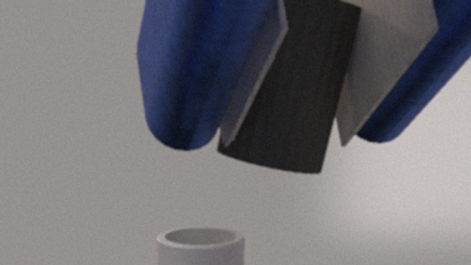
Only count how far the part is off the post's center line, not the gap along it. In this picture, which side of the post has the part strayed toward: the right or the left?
It has strayed toward the right.

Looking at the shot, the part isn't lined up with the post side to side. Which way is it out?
Right

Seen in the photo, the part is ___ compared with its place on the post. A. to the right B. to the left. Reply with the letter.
A

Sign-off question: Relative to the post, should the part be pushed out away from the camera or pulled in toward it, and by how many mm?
In toward the camera, 18.6 mm

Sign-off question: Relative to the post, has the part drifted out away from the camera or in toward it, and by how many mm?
Out away from the camera, 18.6 mm

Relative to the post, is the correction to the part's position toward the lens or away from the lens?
Toward the lens

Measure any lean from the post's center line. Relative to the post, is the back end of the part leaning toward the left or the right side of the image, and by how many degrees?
Toward the right side, 11 degrees

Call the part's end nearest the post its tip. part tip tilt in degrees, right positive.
-11

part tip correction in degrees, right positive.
11
